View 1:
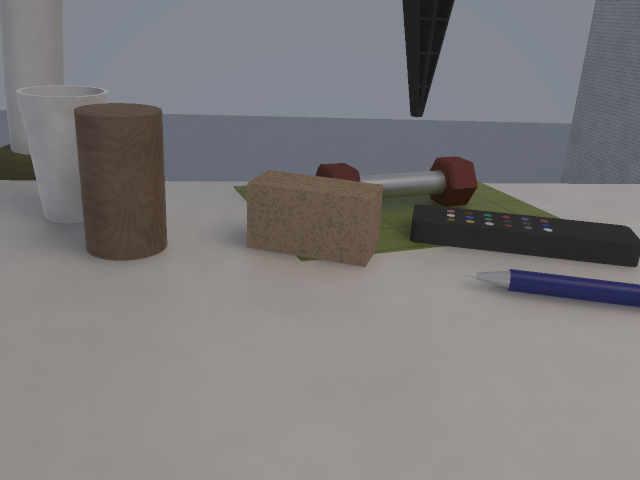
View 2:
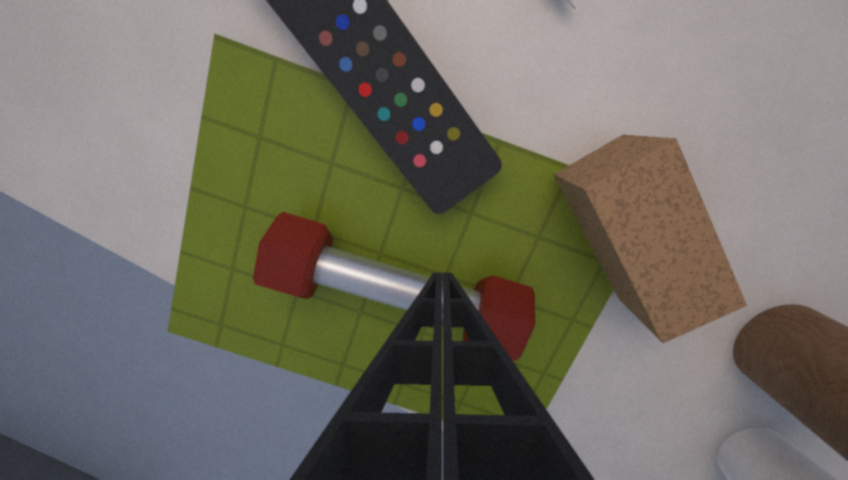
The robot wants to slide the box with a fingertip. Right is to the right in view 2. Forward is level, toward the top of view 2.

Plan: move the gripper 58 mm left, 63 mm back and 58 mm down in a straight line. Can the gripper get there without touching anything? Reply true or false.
true
